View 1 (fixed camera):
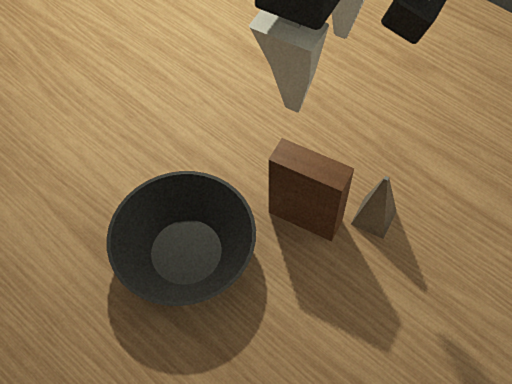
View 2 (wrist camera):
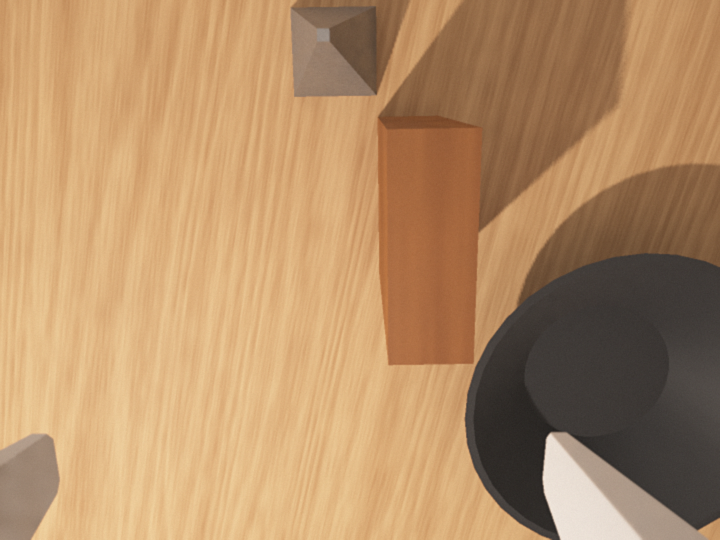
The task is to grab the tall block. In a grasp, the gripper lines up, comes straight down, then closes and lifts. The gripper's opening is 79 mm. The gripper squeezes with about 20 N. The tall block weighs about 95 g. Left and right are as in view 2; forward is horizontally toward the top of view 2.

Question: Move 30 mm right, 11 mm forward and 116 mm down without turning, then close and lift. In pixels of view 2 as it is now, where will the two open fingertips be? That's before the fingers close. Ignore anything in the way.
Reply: (306, 234) and (537, 233)

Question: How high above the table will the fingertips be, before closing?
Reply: 55 mm

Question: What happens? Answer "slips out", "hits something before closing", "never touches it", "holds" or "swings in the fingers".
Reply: holds

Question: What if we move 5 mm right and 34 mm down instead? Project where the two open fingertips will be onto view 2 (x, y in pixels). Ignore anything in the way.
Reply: (158, 367) and (523, 366)

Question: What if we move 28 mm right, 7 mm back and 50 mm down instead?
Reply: (275, 366) and (598, 365)

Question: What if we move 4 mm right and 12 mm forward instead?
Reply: (73, 393) and (578, 392)

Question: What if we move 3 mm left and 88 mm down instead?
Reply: (188, 290) and (450, 290)
